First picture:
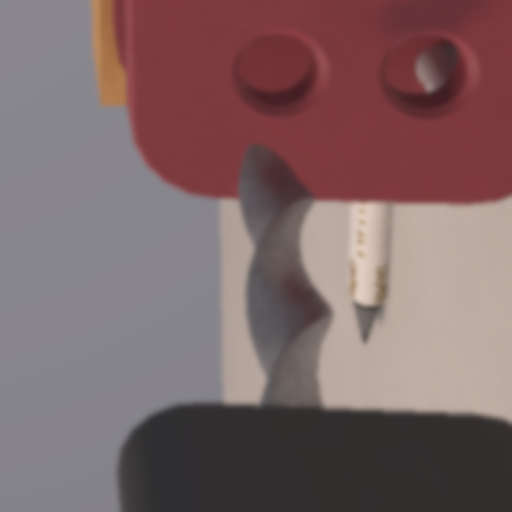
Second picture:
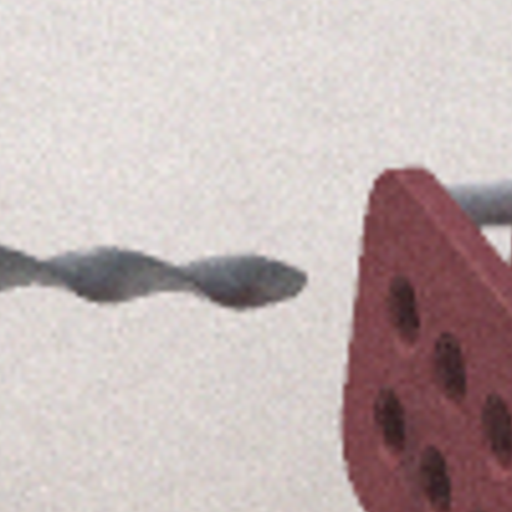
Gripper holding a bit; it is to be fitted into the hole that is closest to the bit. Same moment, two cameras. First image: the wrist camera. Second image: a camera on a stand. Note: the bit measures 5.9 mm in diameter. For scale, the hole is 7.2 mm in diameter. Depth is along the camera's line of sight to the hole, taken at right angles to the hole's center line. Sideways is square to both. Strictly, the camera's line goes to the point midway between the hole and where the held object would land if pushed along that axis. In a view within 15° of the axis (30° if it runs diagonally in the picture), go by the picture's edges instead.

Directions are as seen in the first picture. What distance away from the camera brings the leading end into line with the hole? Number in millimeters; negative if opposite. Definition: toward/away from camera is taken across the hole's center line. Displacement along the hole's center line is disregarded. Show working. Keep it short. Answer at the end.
The first picture: leading end at (273, 170), hole at (280, 73)
The second picture: leading end at (294, 284), hole at (402, 315)
Let g be the gap along the axis, d the offset away from the first picture's camera, and s the offset to the right in the first picture
s ≈ -3.7 mm
In the first picture it looks 7.1 mm out along the axis: 0.46 g + 0.89 d + 0.03 s = 7.1
In the second picture it looks 10.9 mm out along the axis: 0.93 g + 0.37 d + 0.05 s = 10.9
Solving: g = 10.9 mm, d = 2.4 mm
Answer: -2.4
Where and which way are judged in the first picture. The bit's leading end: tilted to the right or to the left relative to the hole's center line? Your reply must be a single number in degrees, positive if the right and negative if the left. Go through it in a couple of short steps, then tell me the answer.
Leading end at (273, 170)
20 mm back along its center line: (290, 318)
If it were straight, that would be at (330, 322)
The difference has a component of 35.9 px to the left
At about 14.71 px/mm, that's 35.9 / 14.71 = 2.4 mm
Its tail end leans asin(2.4 / 20) = 7° that way, so its leading end points to the right
Answer: +7
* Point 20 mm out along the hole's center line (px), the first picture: (332, 191)
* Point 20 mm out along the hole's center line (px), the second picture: (221, 329)
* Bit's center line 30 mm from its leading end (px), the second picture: (24, 271)
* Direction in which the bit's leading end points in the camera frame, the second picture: [0.90, 0.09, 0.43]
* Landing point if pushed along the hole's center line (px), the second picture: (393, 277)
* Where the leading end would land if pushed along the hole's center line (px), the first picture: (250, 108)
